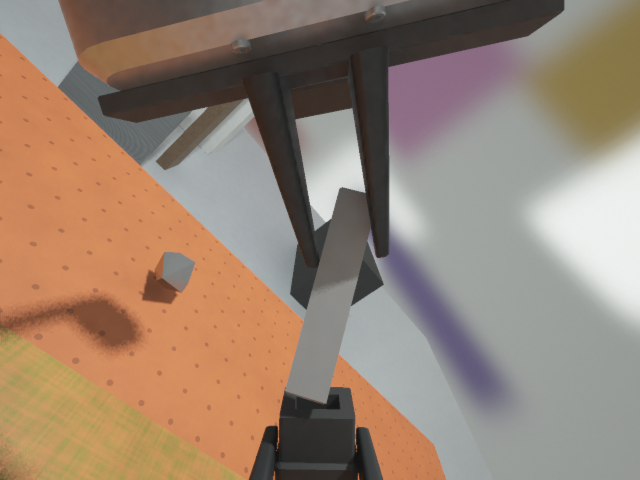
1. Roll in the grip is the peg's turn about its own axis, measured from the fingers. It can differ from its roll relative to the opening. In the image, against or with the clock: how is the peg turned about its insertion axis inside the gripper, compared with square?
against the clock

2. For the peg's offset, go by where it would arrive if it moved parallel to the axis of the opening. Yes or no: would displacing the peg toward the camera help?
No

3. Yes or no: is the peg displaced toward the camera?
Yes

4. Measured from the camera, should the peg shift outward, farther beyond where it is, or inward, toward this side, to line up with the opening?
Outward

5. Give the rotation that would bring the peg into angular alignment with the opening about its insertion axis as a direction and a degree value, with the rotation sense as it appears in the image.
anticlockwise 5 deg

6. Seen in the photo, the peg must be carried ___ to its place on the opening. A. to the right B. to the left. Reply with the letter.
A

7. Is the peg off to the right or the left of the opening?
It's off to the left.

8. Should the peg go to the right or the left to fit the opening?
It should go to the right.

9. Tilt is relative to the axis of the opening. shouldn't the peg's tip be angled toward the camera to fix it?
no

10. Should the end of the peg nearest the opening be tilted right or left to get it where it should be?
right
